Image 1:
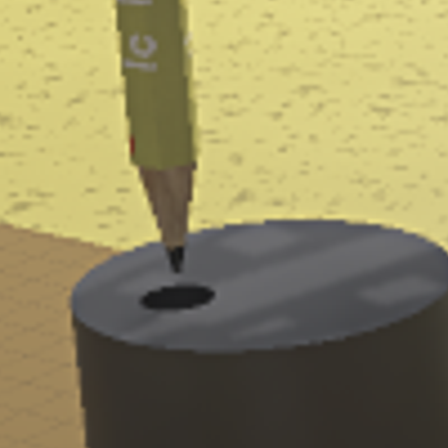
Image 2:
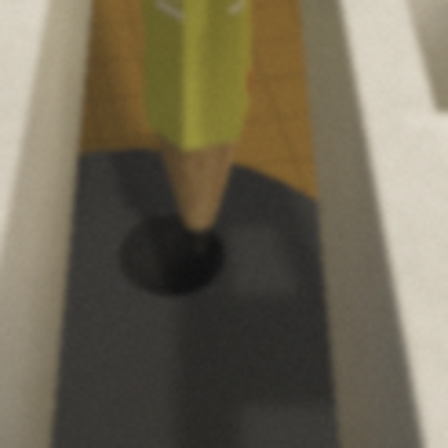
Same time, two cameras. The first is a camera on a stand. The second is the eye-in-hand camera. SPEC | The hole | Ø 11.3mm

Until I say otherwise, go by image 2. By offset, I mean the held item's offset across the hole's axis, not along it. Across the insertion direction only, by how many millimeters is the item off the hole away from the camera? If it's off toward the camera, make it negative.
-2 mm

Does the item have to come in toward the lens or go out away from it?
out

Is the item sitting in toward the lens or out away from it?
in

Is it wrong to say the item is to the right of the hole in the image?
No

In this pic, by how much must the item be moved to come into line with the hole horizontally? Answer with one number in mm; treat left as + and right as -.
+3 mm

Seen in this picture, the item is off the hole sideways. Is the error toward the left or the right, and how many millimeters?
Toward the right, 3 mm
